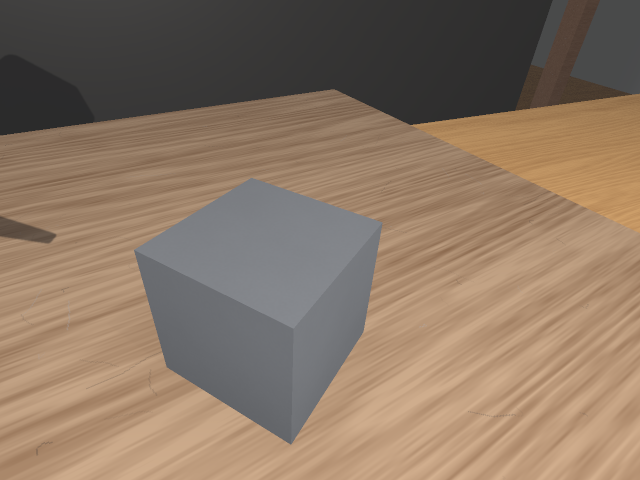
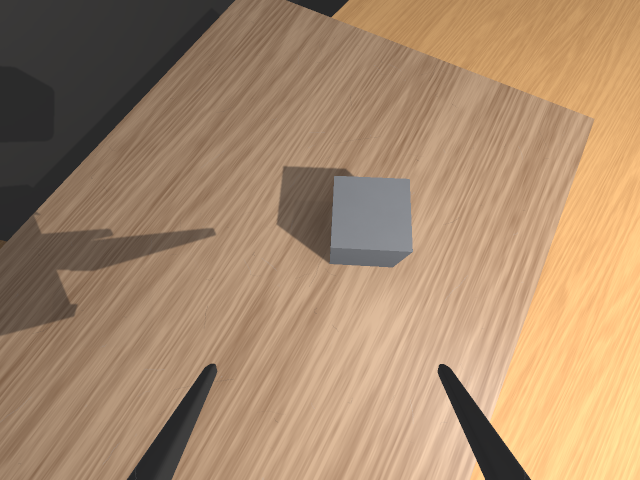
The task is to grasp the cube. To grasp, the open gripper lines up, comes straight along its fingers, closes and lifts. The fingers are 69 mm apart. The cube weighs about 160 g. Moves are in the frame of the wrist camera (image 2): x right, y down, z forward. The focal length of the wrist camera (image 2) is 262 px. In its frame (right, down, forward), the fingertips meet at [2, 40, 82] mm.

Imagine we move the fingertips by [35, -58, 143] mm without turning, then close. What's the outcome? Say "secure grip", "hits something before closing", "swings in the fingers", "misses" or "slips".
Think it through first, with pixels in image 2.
Open fingertips: [323, 218] and [404, 218]
Their height above the table: 20 mm
Way in: clear.
The fingers overlap it by 48 mm from their tips.
Width at the pads: 57 mm
Once gripped, the pads press on it head-on.
Weight: about 160 g
Center of mass: [365, 225]
The pads can hold that.
Answer: secure grip

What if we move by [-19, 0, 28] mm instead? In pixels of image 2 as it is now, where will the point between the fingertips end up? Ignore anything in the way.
[280, 335]

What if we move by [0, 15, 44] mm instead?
[324, 354]

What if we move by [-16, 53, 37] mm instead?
[289, 444]

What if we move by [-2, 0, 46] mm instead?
[320, 322]

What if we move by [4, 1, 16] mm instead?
[335, 349]

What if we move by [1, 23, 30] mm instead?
[326, 387]

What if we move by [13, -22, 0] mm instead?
[369, 298]

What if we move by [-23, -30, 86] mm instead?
[286, 255]
